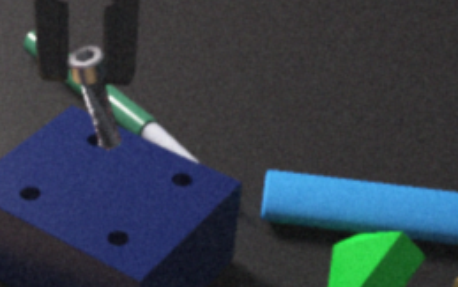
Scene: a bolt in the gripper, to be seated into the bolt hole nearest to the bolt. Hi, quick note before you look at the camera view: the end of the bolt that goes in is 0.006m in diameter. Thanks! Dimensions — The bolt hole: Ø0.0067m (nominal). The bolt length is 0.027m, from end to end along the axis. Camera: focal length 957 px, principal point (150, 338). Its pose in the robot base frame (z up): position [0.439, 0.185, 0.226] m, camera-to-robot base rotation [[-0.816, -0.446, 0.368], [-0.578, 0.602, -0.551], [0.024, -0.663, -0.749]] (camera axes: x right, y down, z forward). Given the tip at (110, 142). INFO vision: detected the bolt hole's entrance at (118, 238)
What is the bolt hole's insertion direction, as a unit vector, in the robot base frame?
[0.00, 0.00, -1.00]
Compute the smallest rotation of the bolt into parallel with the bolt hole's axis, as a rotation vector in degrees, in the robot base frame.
[8, -10, 0]
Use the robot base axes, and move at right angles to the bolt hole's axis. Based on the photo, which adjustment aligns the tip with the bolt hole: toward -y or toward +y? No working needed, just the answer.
-y
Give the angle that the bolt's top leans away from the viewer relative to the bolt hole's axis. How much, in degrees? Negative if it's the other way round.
-0.6
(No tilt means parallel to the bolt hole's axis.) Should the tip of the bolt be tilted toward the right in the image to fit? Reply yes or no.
no
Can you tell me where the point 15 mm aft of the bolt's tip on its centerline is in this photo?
(97, 96)
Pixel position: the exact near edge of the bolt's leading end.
(110, 149)
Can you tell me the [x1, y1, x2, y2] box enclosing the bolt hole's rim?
[107, 230, 129, 245]
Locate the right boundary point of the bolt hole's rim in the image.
(129, 238)
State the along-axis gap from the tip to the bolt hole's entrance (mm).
35.8
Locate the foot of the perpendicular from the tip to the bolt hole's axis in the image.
(118, 139)
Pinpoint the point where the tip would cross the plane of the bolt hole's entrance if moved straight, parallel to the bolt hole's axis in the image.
(111, 242)
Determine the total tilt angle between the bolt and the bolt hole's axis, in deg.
13.2
